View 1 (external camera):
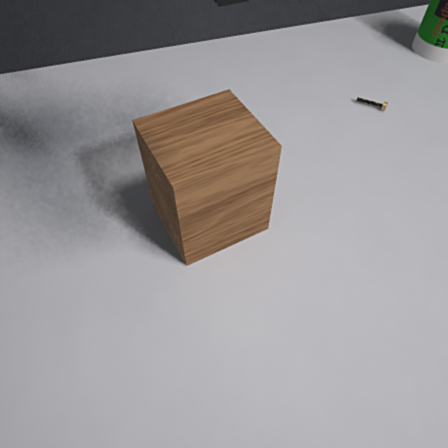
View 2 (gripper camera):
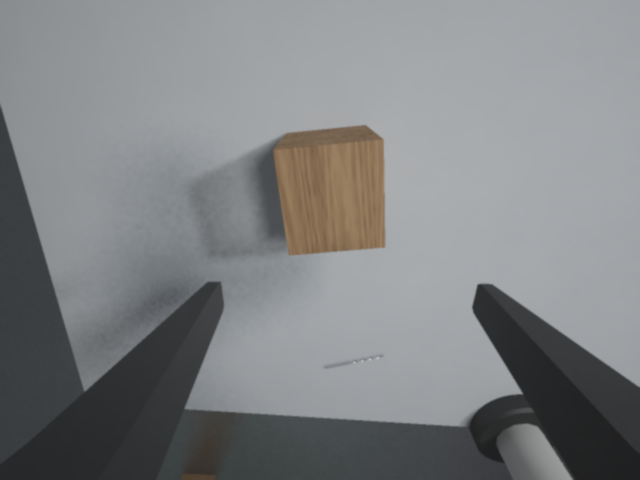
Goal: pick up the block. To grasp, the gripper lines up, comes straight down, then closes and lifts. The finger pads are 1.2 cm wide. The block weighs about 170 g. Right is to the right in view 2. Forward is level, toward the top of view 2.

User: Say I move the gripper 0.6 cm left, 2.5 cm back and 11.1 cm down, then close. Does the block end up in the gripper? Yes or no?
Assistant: Yes
